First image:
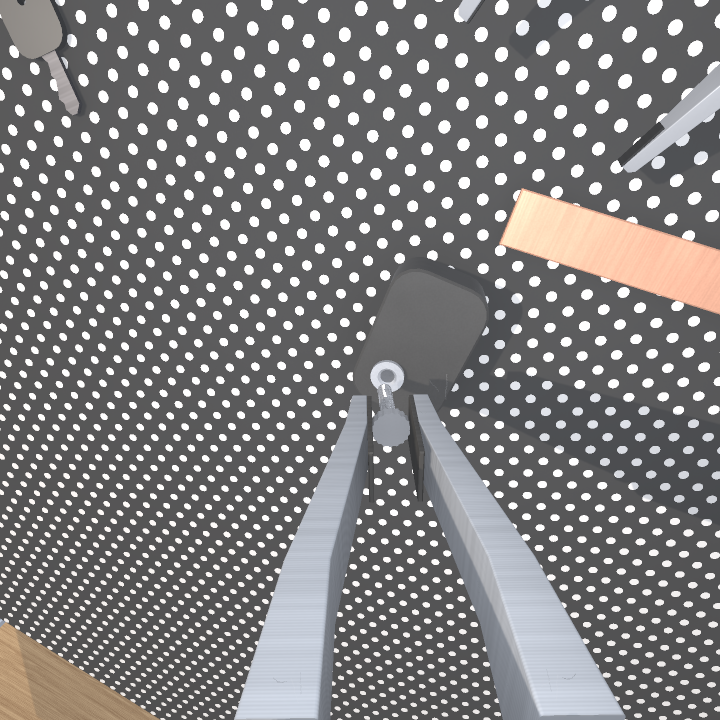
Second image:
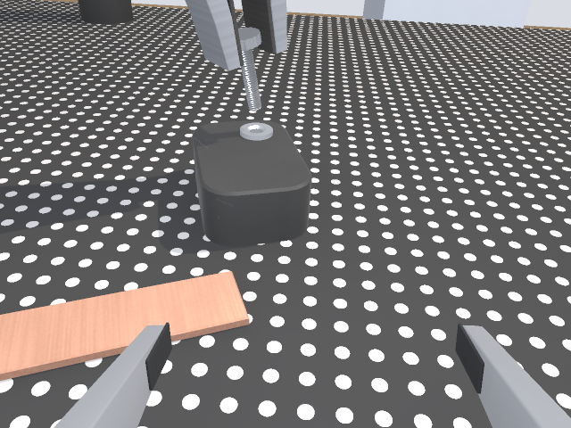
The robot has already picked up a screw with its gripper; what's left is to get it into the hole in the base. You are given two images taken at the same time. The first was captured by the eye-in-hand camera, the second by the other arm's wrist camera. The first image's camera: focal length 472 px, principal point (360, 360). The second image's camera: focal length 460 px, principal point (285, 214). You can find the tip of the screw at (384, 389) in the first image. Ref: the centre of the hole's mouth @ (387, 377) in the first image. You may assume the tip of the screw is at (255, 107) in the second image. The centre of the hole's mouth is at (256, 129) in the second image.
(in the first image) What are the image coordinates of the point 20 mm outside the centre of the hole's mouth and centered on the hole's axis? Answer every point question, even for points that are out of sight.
(381, 398)
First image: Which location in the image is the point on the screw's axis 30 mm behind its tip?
(390, 426)
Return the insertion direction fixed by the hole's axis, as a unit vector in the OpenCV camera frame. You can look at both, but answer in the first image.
[0.17, -0.40, 0.90]
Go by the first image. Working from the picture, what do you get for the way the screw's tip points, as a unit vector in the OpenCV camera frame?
[-0.03, -0.40, 0.92]
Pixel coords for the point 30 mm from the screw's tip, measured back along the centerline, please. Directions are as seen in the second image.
(243, 40)
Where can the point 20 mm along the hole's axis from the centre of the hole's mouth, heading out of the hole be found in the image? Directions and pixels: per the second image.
(256, 86)
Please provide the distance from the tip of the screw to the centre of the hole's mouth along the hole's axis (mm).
9.8 mm
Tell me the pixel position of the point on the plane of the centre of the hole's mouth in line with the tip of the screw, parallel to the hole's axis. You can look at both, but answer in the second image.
(255, 128)
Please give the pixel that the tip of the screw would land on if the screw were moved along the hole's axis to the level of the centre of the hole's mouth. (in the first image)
(387, 379)
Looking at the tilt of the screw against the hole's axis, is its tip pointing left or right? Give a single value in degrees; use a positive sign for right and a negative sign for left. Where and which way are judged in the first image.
-11
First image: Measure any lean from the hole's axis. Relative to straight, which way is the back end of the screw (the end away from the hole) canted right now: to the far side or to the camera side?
Camera side
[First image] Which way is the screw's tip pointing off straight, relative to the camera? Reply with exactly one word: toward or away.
away
